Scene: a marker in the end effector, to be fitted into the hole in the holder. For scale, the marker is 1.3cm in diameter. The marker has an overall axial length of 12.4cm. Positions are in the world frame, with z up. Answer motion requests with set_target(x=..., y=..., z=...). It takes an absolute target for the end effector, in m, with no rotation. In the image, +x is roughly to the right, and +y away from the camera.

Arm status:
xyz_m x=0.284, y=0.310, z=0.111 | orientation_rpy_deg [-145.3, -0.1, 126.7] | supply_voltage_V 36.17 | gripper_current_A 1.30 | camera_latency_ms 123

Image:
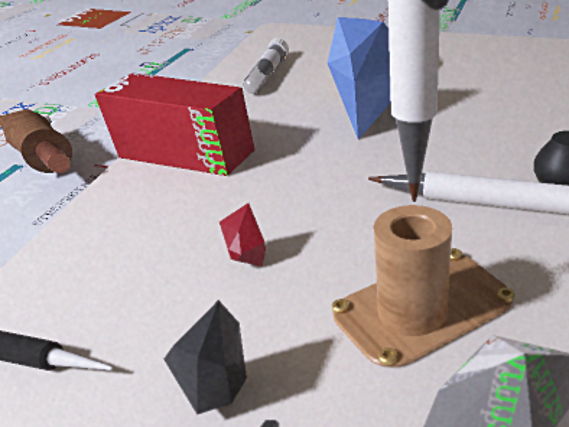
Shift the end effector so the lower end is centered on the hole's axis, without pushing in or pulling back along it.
set_target(x=0.284, y=0.313, z=0.111)
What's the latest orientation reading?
[-145.3, -0.1, 126.7]
